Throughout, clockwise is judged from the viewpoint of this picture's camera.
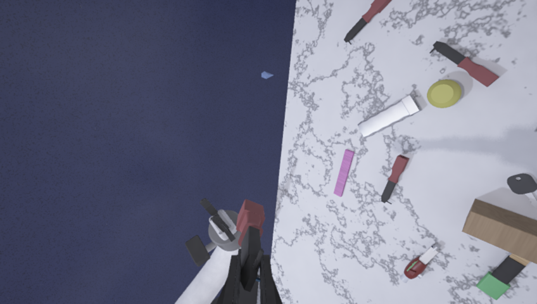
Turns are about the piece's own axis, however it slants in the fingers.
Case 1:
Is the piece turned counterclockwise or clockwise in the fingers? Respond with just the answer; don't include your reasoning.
Clockwise
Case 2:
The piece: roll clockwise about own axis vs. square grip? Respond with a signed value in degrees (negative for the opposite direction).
22.1
